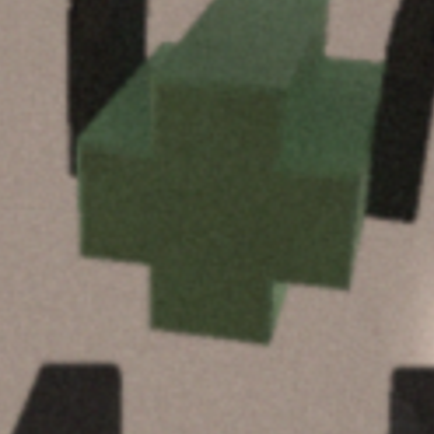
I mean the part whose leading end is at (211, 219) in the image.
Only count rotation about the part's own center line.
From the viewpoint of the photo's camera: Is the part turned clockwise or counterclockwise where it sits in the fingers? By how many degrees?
1.4 deg counterclockwise
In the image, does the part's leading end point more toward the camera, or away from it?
Toward
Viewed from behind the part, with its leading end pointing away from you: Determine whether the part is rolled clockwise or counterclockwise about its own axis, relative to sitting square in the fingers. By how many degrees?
1.4 deg clockwise
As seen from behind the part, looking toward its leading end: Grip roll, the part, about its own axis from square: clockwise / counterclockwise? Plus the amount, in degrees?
1.4 deg clockwise
